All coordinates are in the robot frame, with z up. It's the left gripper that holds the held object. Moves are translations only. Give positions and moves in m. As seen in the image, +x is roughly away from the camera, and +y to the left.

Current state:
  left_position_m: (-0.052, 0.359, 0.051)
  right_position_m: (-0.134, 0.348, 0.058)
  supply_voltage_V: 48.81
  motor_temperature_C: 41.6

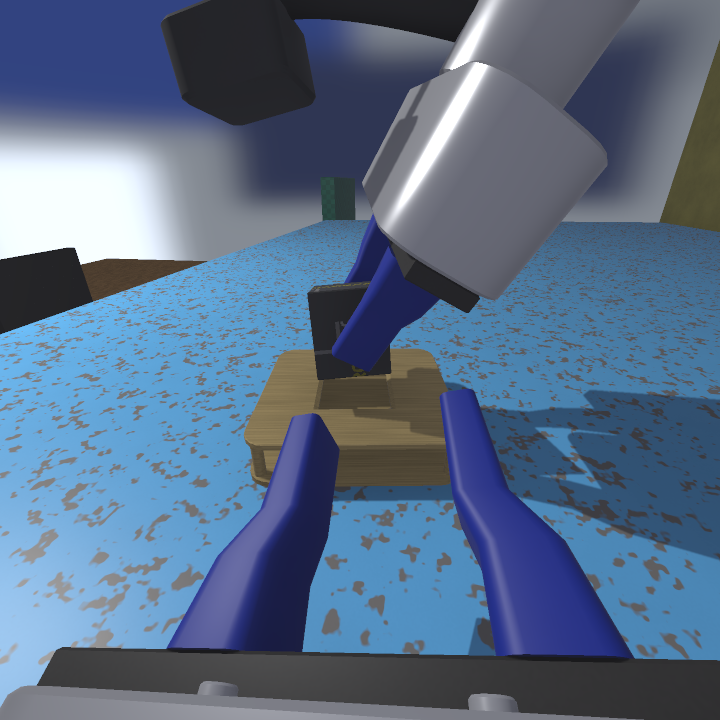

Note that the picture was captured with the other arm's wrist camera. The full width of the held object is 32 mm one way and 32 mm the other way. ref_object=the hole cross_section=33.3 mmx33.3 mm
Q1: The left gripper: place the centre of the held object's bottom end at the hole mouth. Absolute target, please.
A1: (-0.049, 0.359, 0.037)
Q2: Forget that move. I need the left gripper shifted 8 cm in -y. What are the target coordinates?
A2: (-0.052, 0.279, 0.051)
